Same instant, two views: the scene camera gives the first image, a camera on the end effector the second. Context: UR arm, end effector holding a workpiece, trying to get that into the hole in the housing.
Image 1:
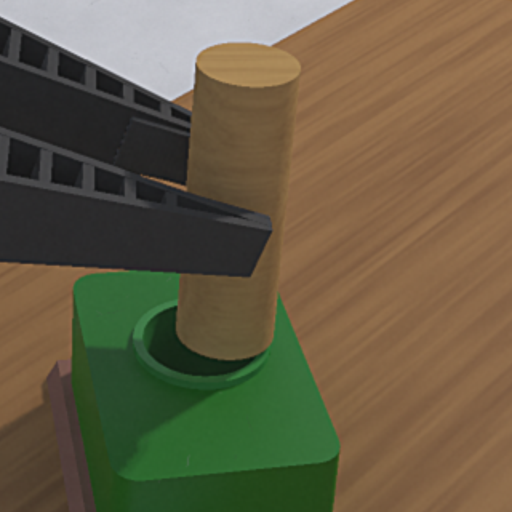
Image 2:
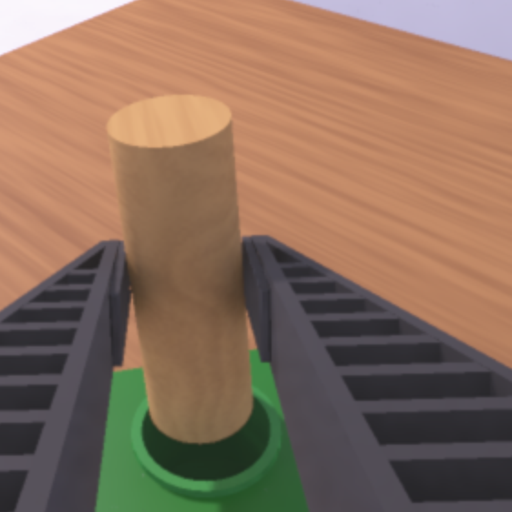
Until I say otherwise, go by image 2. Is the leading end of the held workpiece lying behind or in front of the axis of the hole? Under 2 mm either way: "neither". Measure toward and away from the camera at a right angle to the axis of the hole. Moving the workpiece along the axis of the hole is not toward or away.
behind
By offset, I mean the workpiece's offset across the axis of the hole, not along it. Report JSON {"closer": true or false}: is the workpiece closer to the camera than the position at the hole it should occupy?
{"closer": false}
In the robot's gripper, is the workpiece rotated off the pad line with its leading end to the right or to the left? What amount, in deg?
right, 4°
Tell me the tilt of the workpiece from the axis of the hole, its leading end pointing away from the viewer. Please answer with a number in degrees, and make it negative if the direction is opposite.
-1
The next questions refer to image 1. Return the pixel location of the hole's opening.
(202, 338)
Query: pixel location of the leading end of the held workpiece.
(224, 330)
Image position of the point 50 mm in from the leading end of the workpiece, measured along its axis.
(239, 163)
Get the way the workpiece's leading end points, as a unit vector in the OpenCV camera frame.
[-0.07, 0.92, 0.39]
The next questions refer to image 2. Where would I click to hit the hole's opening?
(205, 426)
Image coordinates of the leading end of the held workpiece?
(200, 402)
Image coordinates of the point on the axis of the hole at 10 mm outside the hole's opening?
(203, 396)
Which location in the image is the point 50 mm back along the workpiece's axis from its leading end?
(181, 232)
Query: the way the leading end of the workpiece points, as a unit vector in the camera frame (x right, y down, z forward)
[0.11, 0.90, 0.43]
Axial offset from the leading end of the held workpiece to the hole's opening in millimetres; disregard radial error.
2.1 mm
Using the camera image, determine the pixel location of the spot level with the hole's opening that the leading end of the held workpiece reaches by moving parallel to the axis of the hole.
(201, 408)
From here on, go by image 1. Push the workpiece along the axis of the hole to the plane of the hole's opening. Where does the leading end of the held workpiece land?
(224, 336)
